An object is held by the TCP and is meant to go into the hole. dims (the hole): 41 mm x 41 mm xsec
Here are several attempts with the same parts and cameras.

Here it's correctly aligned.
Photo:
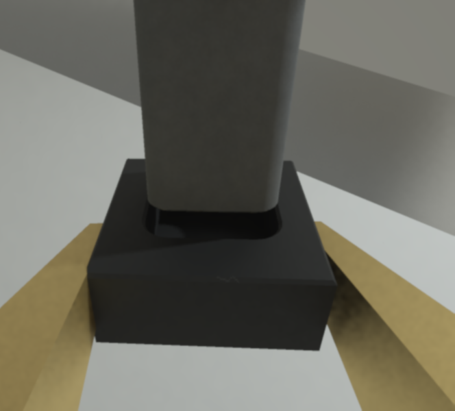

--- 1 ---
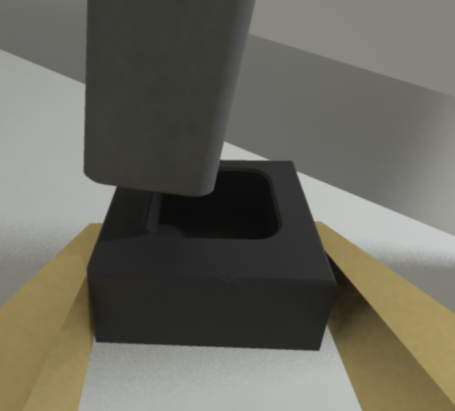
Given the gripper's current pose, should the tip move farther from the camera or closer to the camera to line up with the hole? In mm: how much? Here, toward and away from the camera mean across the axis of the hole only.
Closer, 2.4 mm

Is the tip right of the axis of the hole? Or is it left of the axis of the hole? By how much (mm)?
Left, 19.0 mm

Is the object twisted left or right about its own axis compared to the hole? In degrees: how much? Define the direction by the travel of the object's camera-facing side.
Right, 2°

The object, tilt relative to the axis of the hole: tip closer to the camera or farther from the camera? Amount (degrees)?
Closer, 1°

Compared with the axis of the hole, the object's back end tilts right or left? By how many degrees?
Right, 9°
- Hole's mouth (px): x=211, y=198
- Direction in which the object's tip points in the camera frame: [-0.15, 0.83, 0.53]
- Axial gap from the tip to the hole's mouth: 12.6 mm

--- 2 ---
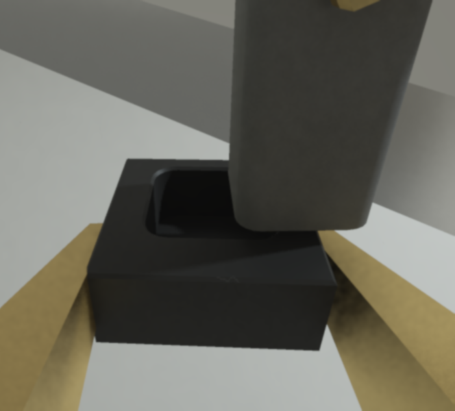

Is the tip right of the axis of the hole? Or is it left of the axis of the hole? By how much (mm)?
Right, 25.5 mm

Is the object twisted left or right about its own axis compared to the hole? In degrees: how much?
Right, 2°

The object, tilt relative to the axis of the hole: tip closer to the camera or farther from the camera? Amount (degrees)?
Farther, 2°

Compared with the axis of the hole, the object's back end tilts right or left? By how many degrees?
Left, 1°
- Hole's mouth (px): x=211, y=198
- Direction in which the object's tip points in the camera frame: [0.03, 0.81, 0.58]
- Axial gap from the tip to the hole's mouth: 3.1 mm

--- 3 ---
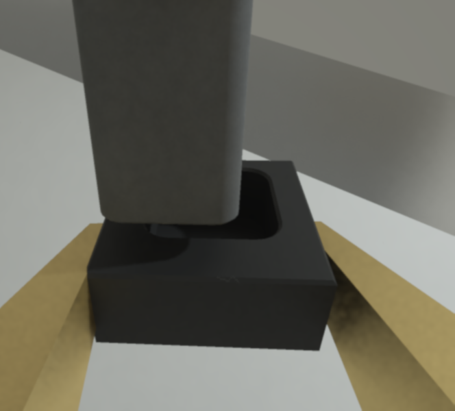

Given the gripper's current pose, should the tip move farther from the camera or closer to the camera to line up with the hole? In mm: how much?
Farther, 8.2 mm

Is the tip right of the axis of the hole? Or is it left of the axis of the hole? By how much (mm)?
Left, 12.3 mm

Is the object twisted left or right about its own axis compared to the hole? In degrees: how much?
0°

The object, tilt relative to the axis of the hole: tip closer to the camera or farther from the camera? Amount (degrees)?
Closer, 3°
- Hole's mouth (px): x=211, y=198
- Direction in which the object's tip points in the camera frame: [0.01, 0.86, 0.51]
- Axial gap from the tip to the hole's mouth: 7.8 mm

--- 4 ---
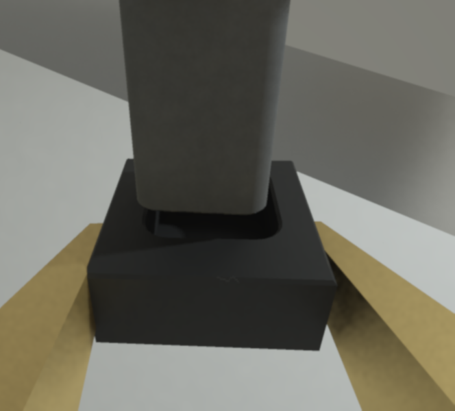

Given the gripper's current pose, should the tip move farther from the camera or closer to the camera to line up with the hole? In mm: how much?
Closer, 0.1 mm

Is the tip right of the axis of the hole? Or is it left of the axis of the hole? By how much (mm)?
Left, 2.7 mm

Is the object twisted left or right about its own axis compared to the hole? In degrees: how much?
Left, 3°

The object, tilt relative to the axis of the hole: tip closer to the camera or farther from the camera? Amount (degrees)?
0°

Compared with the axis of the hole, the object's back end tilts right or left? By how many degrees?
0°
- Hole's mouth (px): x=211, y=198
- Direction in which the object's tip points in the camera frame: [0.01, 0.83, 0.56]
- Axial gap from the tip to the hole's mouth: 6.5 mm
